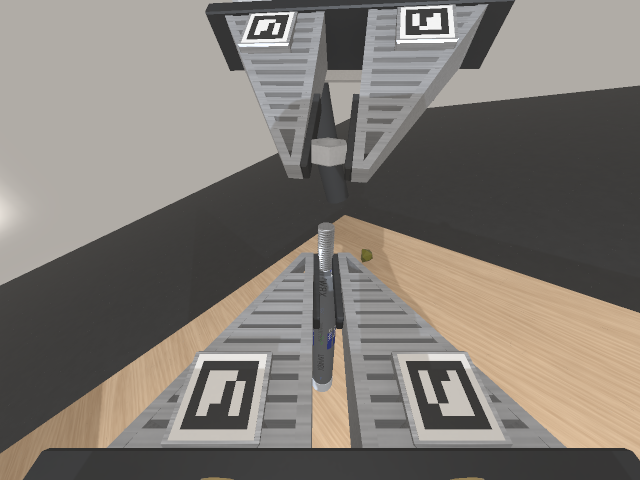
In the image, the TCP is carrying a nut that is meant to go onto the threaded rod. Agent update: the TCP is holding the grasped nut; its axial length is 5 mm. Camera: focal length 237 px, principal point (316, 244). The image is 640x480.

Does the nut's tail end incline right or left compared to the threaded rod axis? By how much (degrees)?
right, 1 degree

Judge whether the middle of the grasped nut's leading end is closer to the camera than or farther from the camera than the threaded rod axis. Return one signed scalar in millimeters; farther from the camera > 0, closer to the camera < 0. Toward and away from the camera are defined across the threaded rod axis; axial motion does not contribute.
0

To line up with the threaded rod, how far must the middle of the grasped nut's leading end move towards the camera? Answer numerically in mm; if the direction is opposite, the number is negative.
0

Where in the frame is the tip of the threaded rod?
(326, 226)

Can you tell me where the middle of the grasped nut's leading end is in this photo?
(328, 160)

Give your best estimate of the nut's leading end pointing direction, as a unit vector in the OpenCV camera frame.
[-0.01, 0.80, 0.59]

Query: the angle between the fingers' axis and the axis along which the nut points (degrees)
56 degrees

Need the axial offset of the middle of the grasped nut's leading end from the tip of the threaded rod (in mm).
22 mm

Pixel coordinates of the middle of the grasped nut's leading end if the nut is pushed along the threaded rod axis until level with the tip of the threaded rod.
(326, 226)
